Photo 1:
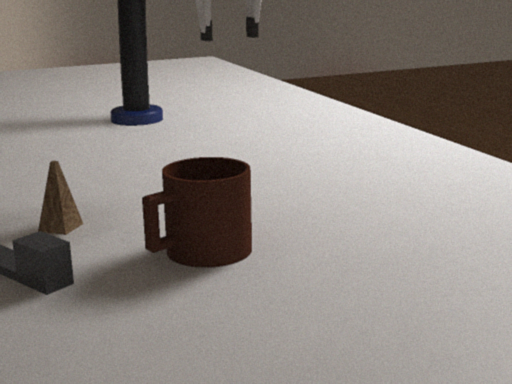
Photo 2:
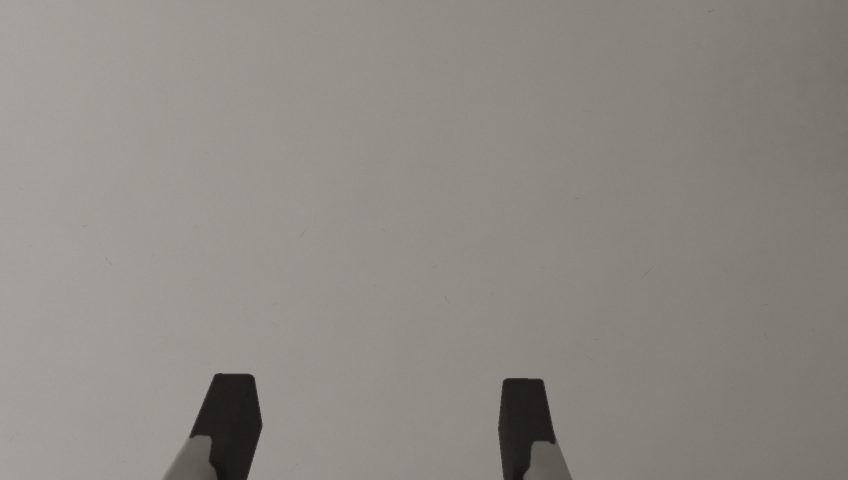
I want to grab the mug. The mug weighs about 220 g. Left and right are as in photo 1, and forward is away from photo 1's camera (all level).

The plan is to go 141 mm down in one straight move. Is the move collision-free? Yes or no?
Yes
